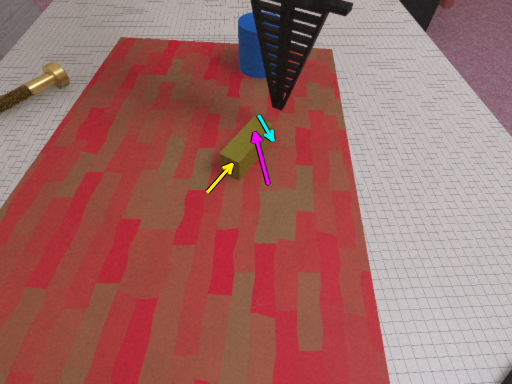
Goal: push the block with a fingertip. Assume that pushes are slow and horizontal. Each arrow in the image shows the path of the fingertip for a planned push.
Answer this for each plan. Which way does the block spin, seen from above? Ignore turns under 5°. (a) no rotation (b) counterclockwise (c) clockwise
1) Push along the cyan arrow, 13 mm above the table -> c
